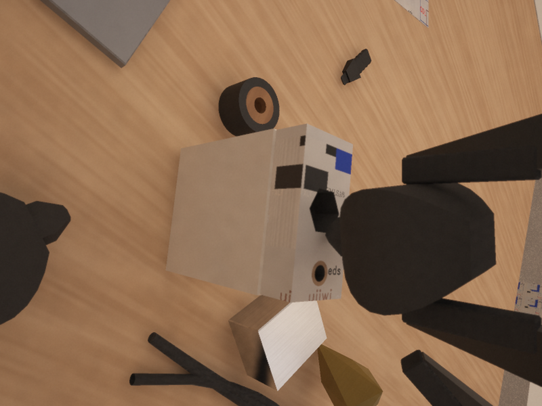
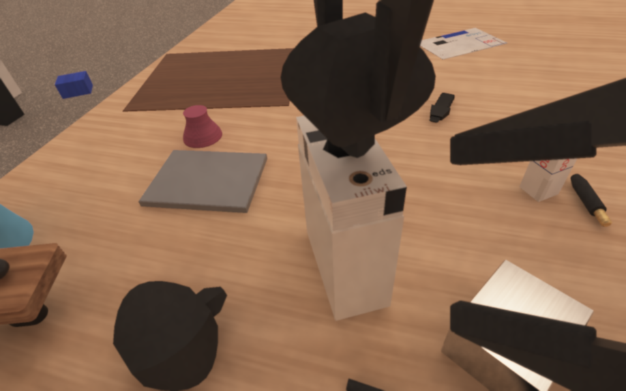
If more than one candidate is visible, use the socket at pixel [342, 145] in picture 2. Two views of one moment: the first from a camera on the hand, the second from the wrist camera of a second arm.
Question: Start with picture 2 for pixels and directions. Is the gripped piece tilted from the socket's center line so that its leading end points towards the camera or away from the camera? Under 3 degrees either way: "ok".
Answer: ok
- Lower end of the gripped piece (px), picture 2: [357, 153]
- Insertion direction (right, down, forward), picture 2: [0.06, 0.73, 0.69]
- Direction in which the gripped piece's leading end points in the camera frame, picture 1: [-0.66, 0.01, 0.75]
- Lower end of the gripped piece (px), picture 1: [330, 234]
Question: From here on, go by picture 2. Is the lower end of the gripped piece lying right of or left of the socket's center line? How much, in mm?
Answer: 5.9 mm right
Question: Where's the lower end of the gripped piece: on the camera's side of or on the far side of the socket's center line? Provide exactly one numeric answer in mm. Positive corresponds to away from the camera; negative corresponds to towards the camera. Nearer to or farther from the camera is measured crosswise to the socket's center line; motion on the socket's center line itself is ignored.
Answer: -6.4
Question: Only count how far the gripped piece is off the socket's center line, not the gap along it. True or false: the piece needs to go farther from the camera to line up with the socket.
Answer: True
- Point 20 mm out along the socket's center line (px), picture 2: [342, 103]
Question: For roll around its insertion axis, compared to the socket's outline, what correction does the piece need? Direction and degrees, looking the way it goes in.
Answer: Clockwise 13°
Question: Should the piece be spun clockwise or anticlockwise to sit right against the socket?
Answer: clockwise
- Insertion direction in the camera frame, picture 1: [-0.70, 0.00, 0.72]
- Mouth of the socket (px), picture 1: [324, 211]
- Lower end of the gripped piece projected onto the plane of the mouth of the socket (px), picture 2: [357, 154]
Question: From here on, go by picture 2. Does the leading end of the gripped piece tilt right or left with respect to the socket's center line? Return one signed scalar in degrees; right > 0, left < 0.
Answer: 3
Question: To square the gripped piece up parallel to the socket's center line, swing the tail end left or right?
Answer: Right
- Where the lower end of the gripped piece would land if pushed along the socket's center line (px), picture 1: [329, 233]
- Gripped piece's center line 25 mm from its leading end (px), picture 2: [355, 98]
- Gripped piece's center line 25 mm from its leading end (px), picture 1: [393, 238]
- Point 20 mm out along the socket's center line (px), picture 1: [374, 212]
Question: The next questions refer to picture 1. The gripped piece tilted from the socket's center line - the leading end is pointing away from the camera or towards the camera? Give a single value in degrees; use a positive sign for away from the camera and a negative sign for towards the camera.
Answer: 3
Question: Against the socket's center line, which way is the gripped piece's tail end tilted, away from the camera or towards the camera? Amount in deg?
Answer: 3 degrees towards
